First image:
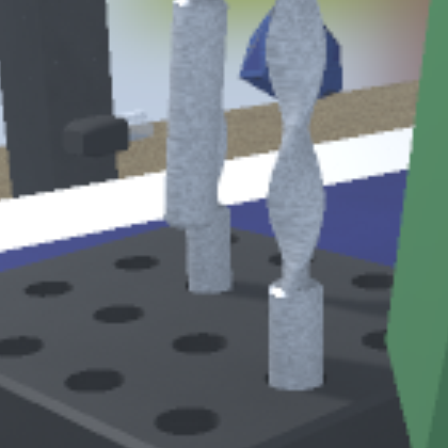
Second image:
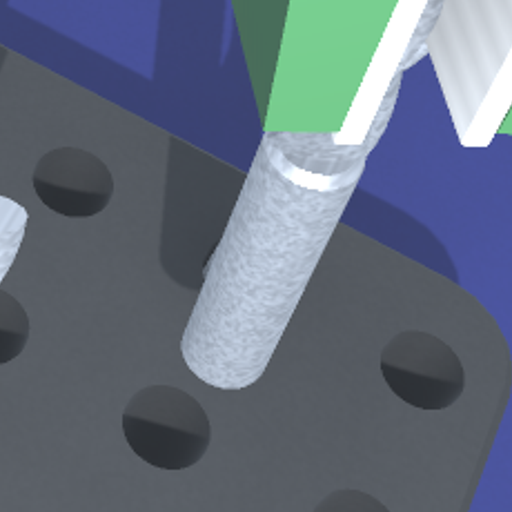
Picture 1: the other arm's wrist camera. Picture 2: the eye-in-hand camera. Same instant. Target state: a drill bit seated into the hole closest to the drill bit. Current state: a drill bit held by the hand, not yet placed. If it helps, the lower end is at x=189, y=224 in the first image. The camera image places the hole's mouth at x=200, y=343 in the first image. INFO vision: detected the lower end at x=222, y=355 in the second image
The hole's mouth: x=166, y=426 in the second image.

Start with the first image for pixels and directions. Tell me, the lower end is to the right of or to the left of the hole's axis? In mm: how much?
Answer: 1.0 mm left
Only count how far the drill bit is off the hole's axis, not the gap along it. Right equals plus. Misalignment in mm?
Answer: -1.0 mm
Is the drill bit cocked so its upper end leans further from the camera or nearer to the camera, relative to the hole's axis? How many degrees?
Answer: 1 degree further
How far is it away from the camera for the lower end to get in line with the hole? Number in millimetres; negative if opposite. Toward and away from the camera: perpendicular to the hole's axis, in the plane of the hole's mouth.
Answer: -0.3
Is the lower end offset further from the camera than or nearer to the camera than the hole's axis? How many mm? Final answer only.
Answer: 0.3 mm further
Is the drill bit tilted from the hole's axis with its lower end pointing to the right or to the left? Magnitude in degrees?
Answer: 5 degrees left
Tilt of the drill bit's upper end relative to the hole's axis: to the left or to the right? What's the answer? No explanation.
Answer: Right
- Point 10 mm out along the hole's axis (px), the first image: x=198, y=285
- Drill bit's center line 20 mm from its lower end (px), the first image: x=195, y=93
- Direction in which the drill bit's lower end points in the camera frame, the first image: [-0.04, 0.90, 0.43]
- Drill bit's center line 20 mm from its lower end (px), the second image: x=274, y=237
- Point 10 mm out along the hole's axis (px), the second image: x=191, y=387
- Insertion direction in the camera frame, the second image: [-0.12, 0.56, 0.82]
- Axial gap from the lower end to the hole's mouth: 20.0 mm
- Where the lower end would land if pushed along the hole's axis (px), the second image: x=168, y=436
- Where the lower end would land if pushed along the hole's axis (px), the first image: x=194, y=343
